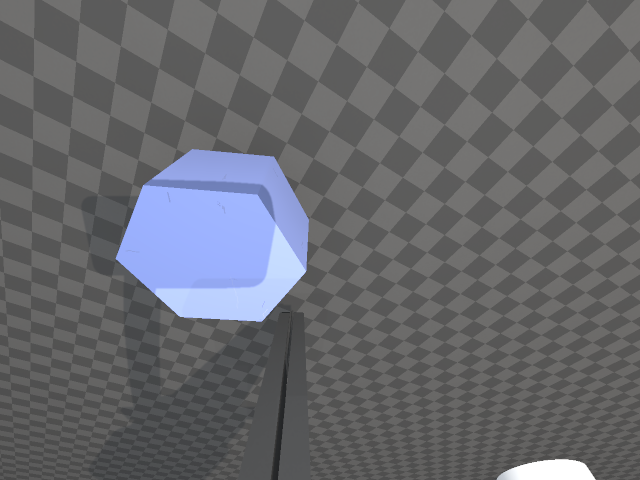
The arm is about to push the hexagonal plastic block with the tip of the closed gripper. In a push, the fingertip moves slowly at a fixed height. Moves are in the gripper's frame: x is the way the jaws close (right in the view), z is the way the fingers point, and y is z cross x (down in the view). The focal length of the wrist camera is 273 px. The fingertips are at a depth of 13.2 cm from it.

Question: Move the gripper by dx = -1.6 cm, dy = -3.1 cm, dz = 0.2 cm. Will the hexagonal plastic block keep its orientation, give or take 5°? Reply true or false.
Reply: true

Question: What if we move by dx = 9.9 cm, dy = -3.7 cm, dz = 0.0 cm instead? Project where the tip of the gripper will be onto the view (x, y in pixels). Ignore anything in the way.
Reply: [530, 267]
